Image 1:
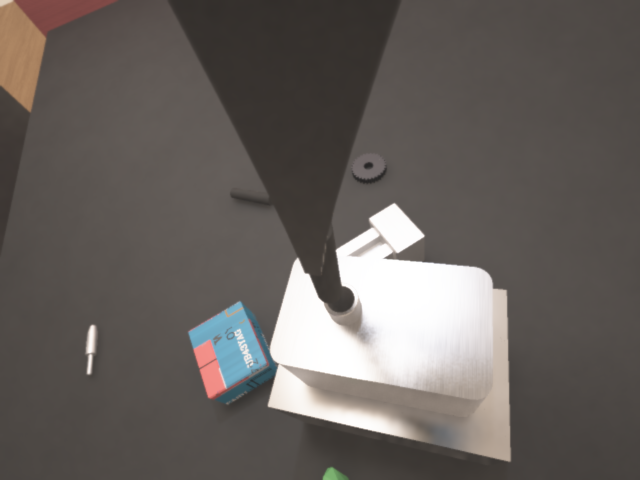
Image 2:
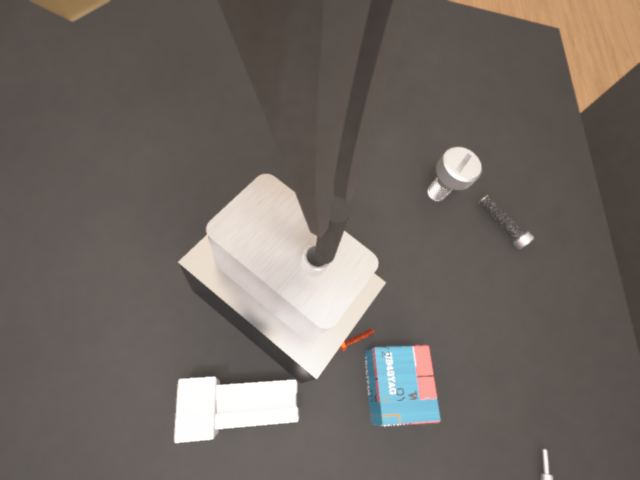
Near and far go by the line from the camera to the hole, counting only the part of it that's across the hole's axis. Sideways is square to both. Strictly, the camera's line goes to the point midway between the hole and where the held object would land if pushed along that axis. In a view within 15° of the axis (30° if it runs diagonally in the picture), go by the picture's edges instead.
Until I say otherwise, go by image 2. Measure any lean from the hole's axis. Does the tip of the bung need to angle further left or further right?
Further left

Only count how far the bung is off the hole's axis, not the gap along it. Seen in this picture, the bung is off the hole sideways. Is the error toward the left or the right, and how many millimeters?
Toward the right, 3.1 mm
